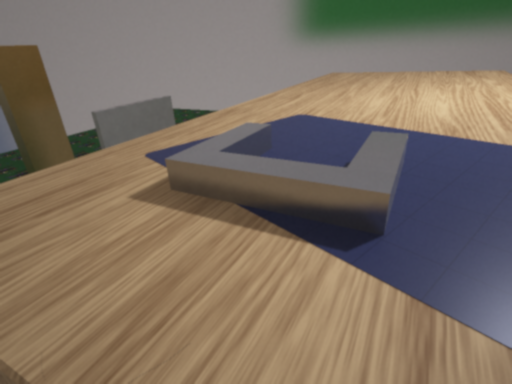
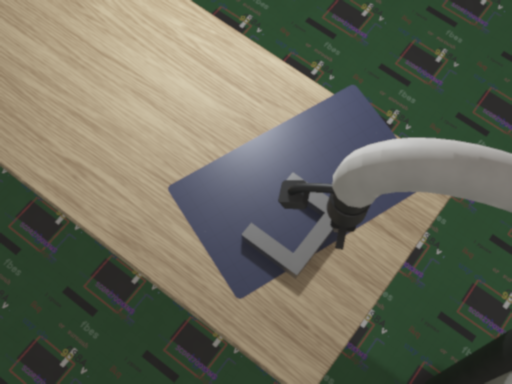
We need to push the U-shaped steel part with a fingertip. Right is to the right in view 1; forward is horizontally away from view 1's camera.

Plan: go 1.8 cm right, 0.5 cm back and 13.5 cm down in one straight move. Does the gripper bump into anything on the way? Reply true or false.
false
